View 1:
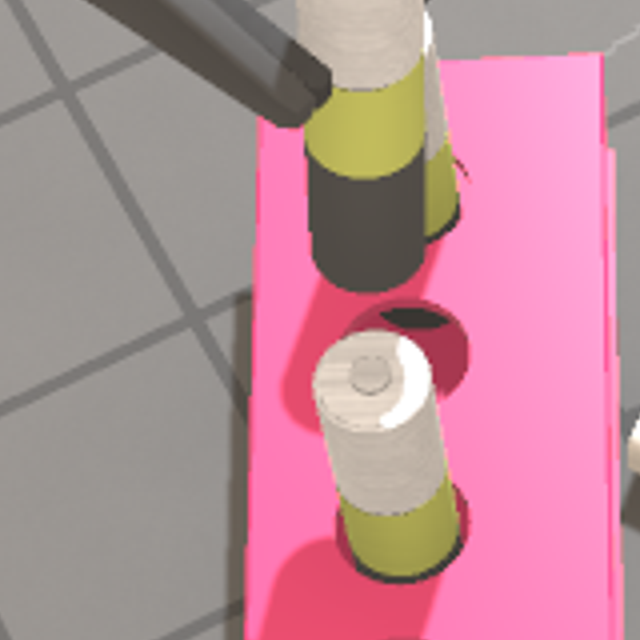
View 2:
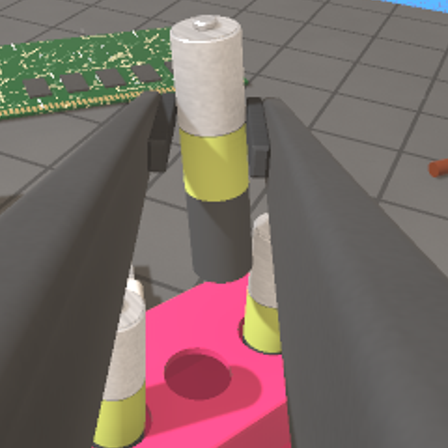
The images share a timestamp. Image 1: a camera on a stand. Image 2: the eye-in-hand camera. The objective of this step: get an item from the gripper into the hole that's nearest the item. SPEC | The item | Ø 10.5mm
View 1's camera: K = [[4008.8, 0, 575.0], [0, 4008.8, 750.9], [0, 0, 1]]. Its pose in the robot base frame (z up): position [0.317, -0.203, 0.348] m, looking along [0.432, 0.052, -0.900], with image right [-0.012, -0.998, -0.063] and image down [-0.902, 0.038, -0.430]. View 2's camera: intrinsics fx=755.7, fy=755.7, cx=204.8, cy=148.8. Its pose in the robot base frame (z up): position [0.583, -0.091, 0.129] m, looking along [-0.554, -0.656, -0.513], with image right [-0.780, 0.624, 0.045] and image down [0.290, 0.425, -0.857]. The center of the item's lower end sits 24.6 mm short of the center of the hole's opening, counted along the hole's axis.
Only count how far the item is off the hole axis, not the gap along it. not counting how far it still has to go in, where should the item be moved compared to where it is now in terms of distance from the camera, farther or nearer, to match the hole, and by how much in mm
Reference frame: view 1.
farther, 4 mm
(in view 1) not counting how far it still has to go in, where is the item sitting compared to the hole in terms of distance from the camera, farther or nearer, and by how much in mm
nearer, 4 mm
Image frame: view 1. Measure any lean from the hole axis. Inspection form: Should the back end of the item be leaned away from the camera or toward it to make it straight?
The back end should be leaned 3° toward the camera.
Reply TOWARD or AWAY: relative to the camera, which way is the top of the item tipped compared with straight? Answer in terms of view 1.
AWAY
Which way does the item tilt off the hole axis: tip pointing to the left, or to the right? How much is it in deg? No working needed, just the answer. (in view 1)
left, 6°
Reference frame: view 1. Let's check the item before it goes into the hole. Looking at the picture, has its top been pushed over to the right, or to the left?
Right
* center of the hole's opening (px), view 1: (403,355)
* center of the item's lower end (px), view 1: (368,249)
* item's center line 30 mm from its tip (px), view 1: (361,31)
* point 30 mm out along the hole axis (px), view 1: (369,180)
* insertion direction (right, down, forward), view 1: [0.06, 0.43, 0.90]
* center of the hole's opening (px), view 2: (197,372)
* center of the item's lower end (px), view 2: (222,265)
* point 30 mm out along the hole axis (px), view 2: (204,247)
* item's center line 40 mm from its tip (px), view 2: (206,52)
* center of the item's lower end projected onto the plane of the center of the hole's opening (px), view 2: (215,366)
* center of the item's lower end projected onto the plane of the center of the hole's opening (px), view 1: (396,389)
